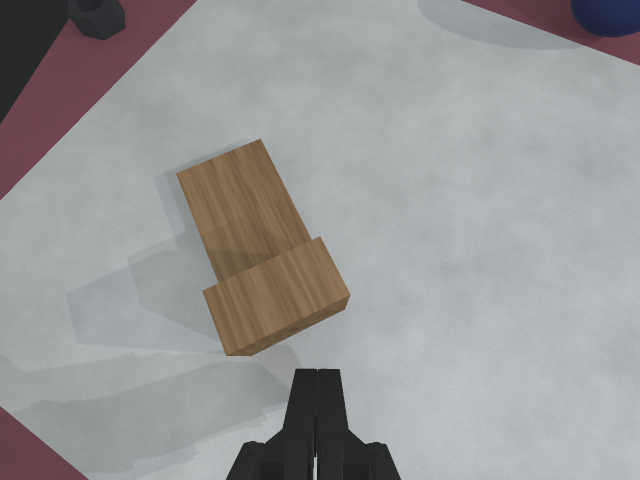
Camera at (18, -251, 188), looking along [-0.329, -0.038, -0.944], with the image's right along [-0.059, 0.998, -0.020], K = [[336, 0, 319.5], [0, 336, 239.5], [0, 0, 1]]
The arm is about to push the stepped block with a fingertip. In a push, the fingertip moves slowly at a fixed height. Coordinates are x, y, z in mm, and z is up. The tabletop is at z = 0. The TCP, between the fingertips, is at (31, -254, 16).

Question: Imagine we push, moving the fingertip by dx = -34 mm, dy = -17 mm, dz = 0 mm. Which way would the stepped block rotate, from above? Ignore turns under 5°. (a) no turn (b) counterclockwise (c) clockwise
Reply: a

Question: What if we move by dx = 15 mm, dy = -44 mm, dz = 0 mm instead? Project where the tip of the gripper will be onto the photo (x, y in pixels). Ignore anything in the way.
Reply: (221, 417)
